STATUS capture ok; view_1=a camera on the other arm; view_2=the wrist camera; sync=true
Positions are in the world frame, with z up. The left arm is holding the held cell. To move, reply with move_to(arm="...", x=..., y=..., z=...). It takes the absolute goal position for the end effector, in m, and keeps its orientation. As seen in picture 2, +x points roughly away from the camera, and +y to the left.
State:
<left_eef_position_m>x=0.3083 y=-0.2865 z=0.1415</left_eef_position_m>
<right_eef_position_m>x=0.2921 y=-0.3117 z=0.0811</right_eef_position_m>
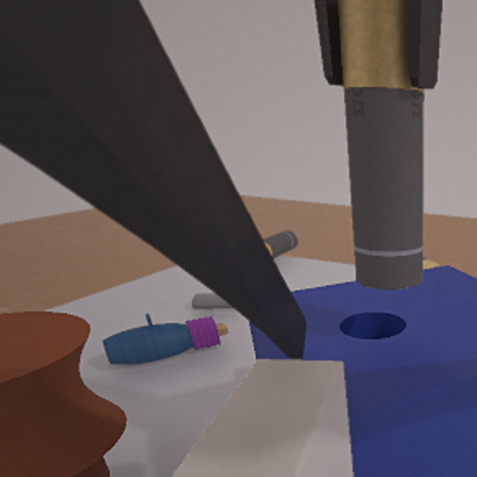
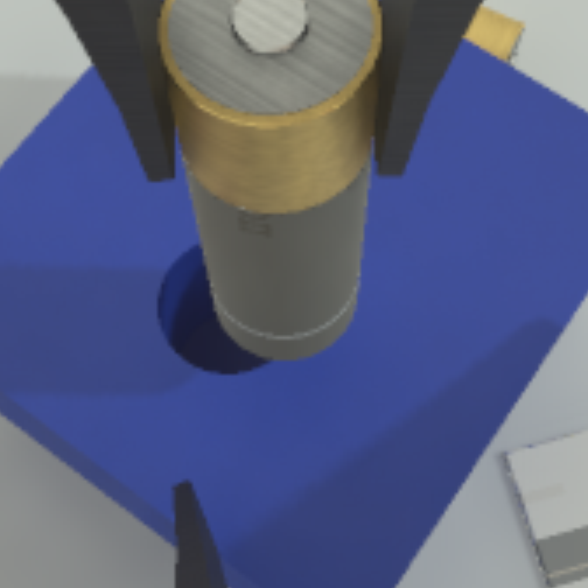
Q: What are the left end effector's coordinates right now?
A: x=0.3083 y=-0.2865 z=0.1415

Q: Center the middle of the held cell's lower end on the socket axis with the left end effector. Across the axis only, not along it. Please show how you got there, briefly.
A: Now at x=0.3083 y=-0.2865 z=0.1415
Move by x=0.0042 y=0.0092 z=0.0000
x: 0.3083 + 0.0042 = 0.3125
y: -0.2865 + 0.0092 = -0.2773
z: 0.1415 + 0.0000 = 0.1415
=> move_to(arm="left", x=0.3125, y=-0.2773, z=0.1415)

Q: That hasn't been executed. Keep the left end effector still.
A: move_to(arm="left", x=0.3083, y=-0.2865, z=0.1415)
